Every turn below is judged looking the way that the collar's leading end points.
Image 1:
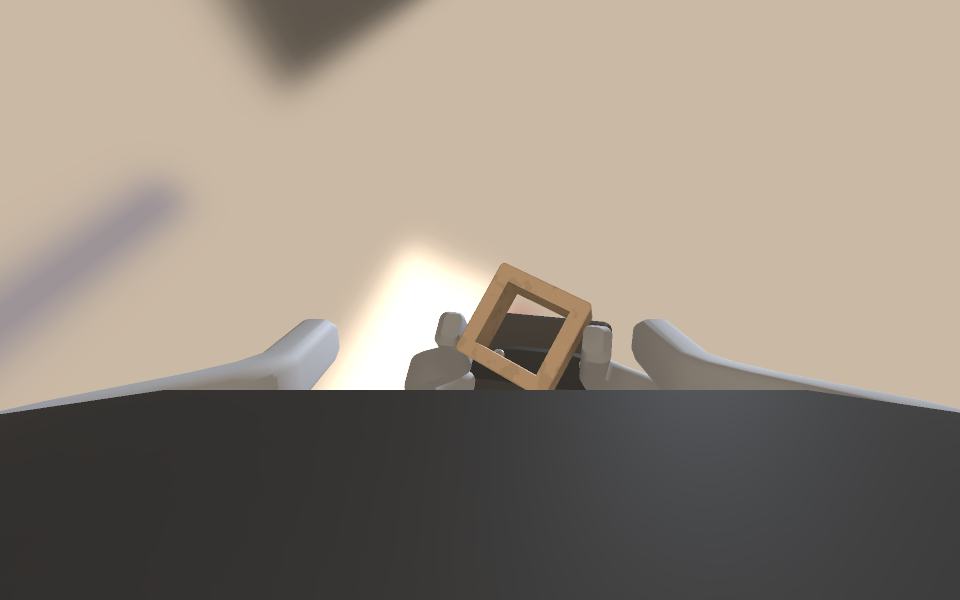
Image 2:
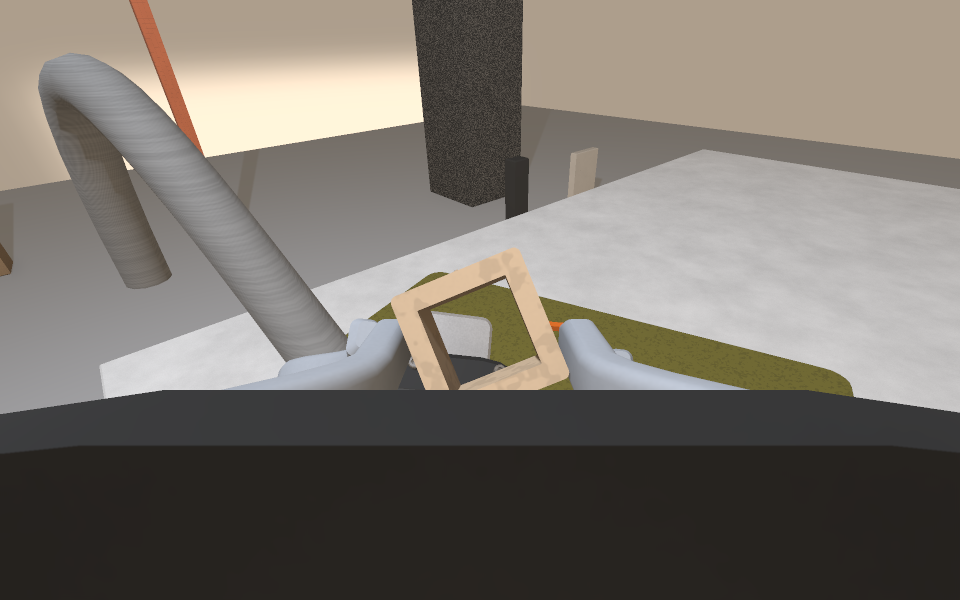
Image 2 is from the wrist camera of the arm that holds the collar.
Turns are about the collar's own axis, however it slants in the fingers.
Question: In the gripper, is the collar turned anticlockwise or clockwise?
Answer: Anticlockwise
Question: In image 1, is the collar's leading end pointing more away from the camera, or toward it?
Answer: Toward
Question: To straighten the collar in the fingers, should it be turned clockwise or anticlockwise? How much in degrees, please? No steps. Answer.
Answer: 22.2 degrees clockwise
